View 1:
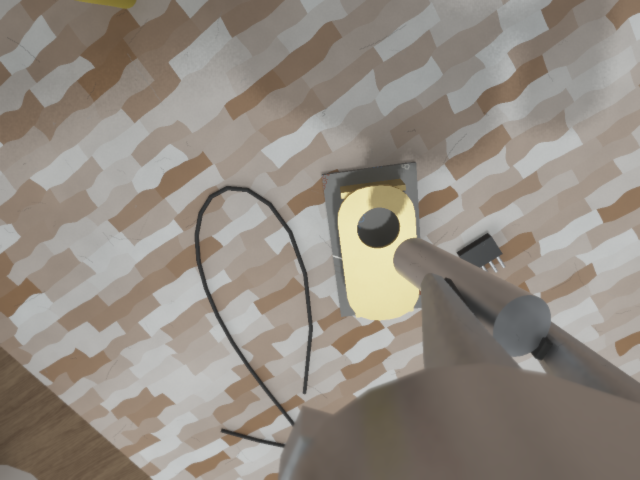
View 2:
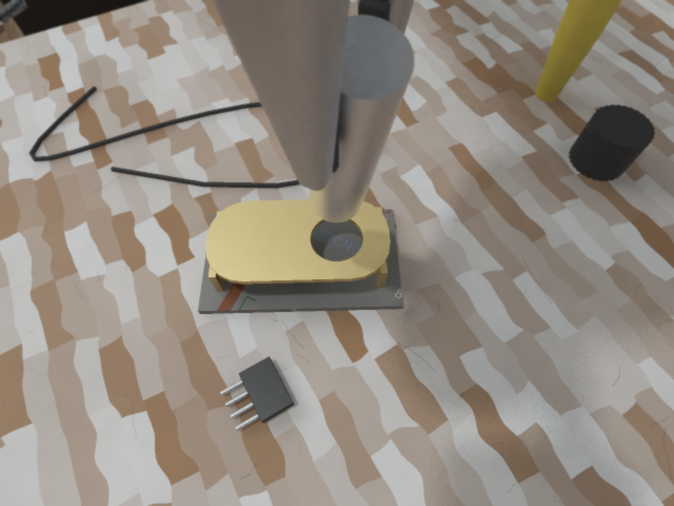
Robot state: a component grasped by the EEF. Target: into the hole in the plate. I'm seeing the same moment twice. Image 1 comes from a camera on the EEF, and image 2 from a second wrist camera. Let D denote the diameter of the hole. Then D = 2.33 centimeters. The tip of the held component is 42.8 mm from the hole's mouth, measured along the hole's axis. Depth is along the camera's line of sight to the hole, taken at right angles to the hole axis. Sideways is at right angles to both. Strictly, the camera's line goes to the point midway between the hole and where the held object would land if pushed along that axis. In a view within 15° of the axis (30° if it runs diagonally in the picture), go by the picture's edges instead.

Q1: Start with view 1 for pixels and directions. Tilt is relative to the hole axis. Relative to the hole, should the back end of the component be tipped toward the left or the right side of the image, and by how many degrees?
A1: Toward the left side, 15.2 degrees
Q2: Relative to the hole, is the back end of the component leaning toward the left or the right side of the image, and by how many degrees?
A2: Toward the right side, 15.2 degrees
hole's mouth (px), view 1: (378, 228)
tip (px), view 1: (412, 258)
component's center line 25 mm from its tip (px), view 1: (442, 276)
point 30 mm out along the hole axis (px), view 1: (386, 249)
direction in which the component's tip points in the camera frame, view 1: [-0.23, -0.23, 0.95]
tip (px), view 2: (336, 196)
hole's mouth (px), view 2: (336, 238)
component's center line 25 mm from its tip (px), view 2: (343, 163)
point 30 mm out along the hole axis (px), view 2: (335, 196)
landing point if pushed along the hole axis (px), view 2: (337, 257)
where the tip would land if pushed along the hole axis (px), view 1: (396, 226)
